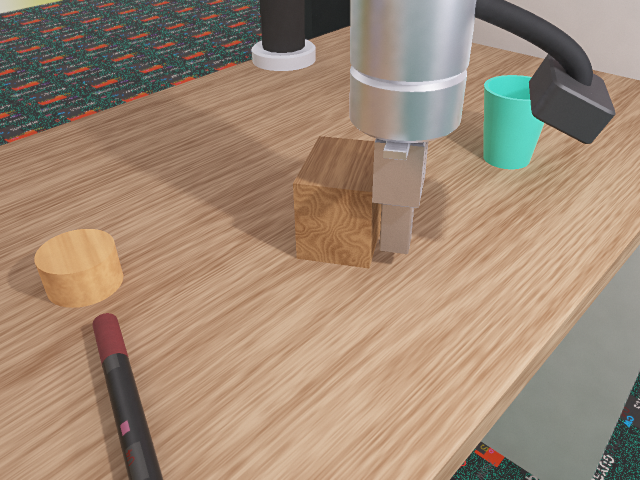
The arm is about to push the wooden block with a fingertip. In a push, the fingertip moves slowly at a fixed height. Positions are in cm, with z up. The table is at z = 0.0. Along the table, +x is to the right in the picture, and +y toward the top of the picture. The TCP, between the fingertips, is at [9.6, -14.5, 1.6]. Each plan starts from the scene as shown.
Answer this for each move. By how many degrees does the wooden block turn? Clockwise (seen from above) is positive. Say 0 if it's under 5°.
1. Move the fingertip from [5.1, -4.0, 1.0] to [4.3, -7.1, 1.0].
-7
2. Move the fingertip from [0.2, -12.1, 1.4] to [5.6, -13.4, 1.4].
-24
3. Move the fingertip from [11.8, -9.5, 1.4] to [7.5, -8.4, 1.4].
-14
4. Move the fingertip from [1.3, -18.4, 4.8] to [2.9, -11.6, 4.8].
19
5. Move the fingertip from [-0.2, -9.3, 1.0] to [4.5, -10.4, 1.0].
0
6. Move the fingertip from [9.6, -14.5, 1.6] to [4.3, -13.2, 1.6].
31
